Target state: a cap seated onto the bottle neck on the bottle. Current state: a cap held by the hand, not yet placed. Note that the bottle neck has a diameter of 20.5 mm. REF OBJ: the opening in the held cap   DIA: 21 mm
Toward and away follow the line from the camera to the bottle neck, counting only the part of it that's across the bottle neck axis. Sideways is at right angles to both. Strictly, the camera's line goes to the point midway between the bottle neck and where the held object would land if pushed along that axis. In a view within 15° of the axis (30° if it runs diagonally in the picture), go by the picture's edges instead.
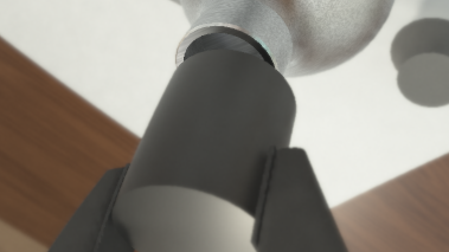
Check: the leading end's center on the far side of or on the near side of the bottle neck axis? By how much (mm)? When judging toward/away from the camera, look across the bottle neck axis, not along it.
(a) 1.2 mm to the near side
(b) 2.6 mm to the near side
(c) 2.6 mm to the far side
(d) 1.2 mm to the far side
d
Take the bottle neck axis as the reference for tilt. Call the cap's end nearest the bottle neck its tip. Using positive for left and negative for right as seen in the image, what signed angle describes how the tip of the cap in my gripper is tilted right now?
5°
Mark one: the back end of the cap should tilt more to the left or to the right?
left
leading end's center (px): [231, 103]
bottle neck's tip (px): [225, 71]
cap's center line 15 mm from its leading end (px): [209, 168]
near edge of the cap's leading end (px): [258, 56]
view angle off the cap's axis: 45°
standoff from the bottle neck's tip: 5.0 mm
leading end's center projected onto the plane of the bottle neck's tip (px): [240, 85]
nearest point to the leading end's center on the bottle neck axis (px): [215, 89]
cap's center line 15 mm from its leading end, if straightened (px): [201, 166]
